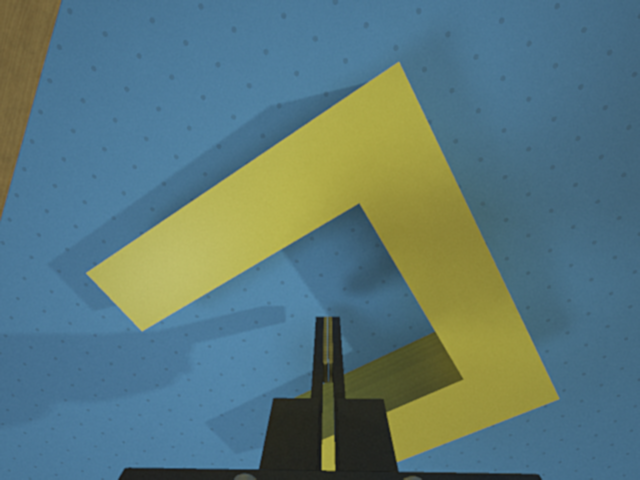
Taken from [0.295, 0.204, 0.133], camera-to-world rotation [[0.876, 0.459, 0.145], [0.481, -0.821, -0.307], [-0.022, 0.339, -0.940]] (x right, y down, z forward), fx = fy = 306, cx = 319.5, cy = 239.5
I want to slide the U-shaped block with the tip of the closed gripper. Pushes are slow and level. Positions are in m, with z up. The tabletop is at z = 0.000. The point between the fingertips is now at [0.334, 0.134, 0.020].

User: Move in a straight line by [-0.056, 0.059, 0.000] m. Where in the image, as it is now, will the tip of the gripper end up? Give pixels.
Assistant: [271, 134]

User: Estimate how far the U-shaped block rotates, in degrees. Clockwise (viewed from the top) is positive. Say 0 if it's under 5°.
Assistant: 9

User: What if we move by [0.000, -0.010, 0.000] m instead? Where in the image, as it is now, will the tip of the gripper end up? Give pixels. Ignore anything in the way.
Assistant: [316, 342]
